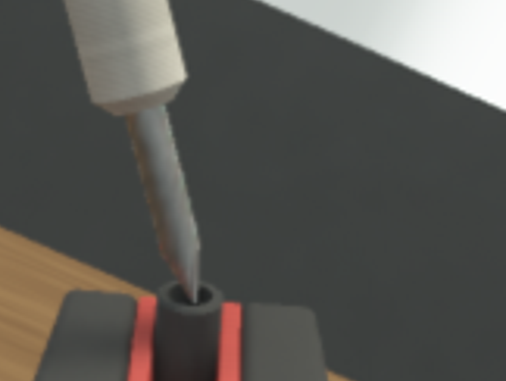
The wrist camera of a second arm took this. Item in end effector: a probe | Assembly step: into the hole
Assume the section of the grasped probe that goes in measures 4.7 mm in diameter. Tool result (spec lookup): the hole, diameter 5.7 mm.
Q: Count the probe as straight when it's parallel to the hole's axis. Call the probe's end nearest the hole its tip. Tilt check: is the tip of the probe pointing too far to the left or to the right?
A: right
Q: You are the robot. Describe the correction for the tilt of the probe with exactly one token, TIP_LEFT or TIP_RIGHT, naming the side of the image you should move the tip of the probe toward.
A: TIP_LEFT
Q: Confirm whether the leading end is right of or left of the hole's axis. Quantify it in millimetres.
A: Right, 0.6 mm
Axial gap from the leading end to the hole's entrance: 0.3 mm
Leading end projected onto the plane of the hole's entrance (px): (194, 304)
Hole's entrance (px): (190, 294)
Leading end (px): (194, 302)
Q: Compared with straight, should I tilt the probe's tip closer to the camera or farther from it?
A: Farther from the camera.
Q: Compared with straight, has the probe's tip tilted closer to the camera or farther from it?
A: Closer to the camera.
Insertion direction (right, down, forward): [-0.04, 0.87, 0.49]
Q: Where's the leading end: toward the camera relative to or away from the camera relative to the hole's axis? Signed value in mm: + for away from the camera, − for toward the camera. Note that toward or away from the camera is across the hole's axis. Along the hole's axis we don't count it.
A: -2.4
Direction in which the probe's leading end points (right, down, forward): [0.25, 0.92, 0.29]
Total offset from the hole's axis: 2.4 mm
